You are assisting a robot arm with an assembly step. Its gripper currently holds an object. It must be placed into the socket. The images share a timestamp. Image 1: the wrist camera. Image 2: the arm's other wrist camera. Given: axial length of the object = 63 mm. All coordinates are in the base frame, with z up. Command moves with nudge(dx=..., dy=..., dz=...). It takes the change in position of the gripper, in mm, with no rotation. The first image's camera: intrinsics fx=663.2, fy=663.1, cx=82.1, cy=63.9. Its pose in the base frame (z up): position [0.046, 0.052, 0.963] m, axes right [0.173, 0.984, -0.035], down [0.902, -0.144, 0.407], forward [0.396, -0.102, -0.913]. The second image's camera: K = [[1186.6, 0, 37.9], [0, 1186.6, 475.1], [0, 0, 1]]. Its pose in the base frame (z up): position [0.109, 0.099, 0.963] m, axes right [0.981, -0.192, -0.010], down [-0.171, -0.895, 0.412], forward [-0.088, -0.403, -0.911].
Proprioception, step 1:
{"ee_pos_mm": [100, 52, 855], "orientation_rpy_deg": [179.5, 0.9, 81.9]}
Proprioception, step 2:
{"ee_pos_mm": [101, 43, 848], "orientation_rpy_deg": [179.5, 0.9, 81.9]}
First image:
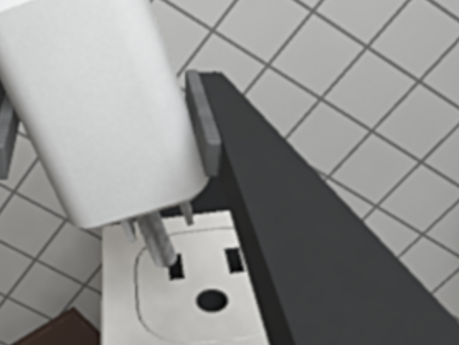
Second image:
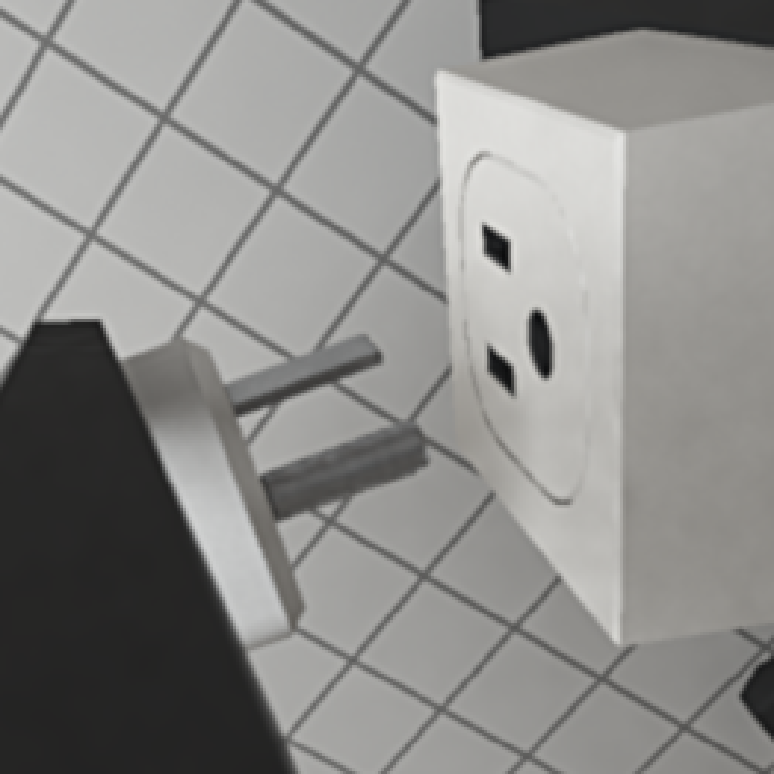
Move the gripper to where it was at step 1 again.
nudge(dx=-1, dy=9, dz=7)

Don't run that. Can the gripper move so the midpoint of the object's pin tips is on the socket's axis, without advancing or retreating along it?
nudge(dx=0, dy=8, dz=1)
